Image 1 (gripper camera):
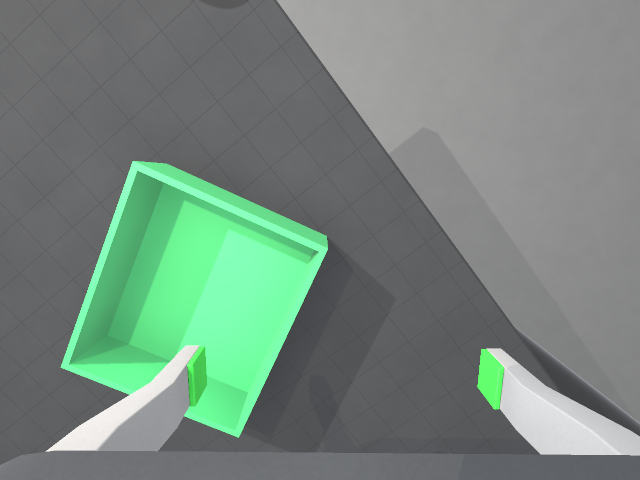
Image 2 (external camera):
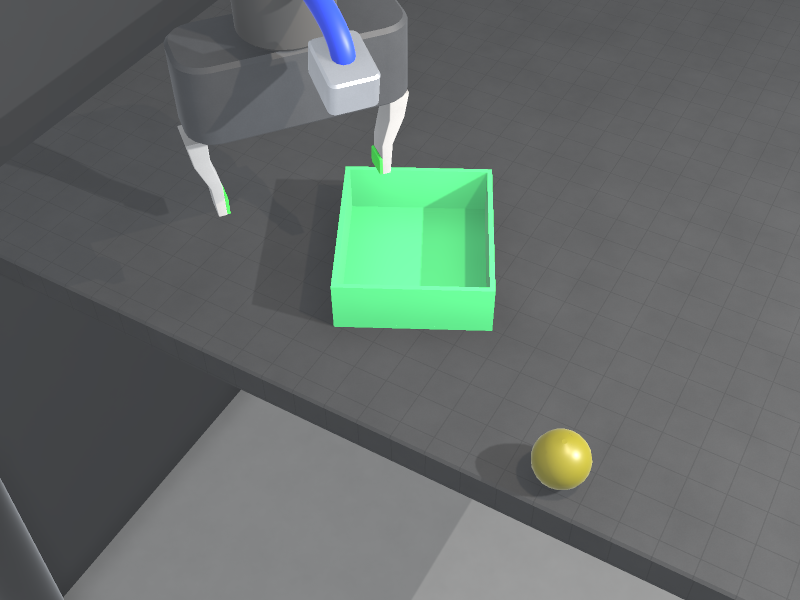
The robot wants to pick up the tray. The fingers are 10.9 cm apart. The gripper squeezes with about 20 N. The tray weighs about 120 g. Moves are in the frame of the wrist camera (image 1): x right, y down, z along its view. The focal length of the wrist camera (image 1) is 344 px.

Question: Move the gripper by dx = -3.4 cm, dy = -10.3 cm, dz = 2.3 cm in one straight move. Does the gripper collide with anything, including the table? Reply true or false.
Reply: false
